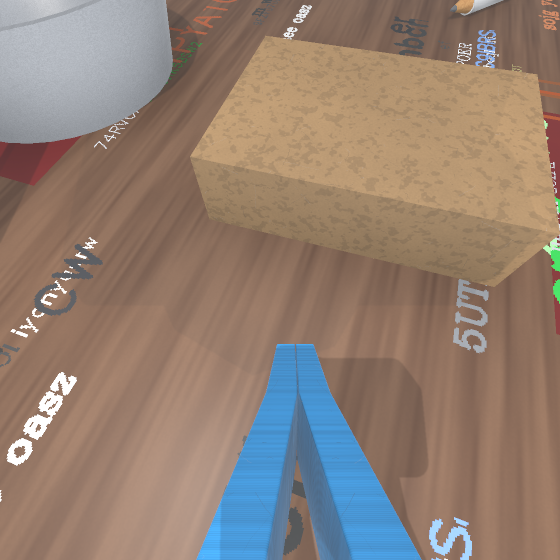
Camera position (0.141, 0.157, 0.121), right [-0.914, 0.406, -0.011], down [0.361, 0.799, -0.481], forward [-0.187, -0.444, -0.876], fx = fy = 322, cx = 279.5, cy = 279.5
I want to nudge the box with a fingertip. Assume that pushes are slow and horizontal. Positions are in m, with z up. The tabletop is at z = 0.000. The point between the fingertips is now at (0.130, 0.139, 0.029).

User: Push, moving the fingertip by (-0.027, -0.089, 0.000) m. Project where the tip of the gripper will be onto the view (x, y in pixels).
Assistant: (262, 151)

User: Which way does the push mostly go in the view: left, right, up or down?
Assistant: up

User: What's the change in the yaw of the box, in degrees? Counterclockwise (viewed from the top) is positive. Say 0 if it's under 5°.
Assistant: -18

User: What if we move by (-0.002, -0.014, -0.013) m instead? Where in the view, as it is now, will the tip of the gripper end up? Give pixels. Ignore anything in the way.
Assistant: (282, 341)

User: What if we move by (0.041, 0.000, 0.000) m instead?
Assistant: (150, 441)

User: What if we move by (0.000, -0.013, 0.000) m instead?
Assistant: (276, 335)

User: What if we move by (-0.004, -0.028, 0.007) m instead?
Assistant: (267, 281)

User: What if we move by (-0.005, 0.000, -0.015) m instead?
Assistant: (308, 378)
